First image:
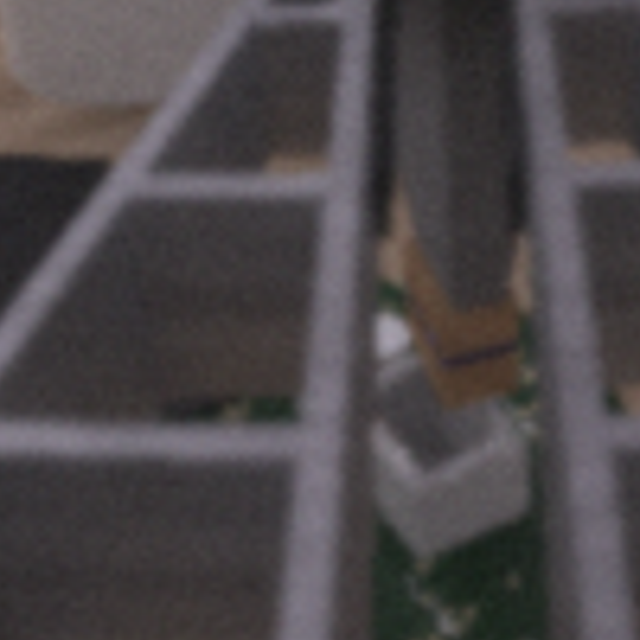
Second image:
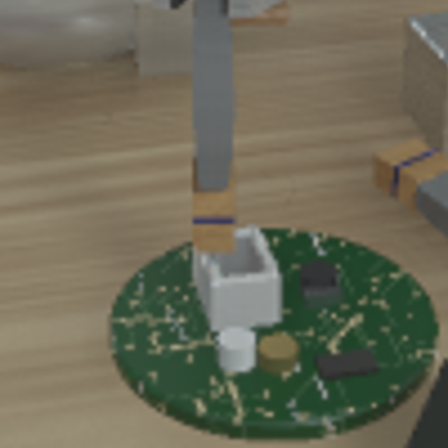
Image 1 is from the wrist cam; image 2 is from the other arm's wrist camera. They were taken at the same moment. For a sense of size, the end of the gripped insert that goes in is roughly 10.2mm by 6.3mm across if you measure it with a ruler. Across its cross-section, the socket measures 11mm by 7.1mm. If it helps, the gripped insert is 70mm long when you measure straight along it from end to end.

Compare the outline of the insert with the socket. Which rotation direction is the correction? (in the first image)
Counterclockwise
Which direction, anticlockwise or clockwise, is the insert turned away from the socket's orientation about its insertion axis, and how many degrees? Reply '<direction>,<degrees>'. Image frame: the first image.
clockwise,12
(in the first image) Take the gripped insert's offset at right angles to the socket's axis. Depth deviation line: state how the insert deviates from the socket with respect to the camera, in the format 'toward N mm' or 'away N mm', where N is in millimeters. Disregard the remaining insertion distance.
away 2 mm
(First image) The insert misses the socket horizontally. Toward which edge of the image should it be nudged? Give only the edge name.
left
